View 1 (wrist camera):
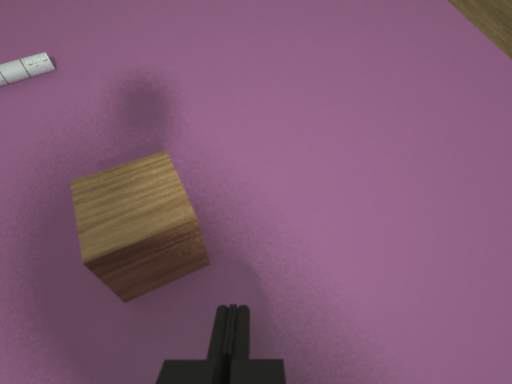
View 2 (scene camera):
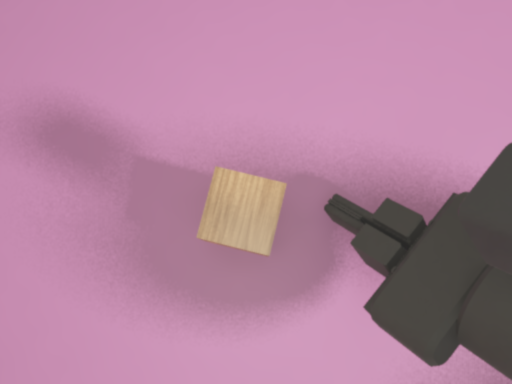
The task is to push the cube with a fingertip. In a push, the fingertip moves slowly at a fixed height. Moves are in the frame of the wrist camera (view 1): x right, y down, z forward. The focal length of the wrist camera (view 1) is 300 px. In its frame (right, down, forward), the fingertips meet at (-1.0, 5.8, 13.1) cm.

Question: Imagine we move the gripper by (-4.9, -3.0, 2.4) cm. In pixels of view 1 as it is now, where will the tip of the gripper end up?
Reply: (141, 246)

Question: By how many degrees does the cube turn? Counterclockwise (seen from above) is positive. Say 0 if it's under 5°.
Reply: -21

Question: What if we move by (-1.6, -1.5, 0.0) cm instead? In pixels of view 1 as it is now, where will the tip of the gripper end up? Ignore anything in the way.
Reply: (198, 289)

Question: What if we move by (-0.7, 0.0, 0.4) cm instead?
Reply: (219, 320)
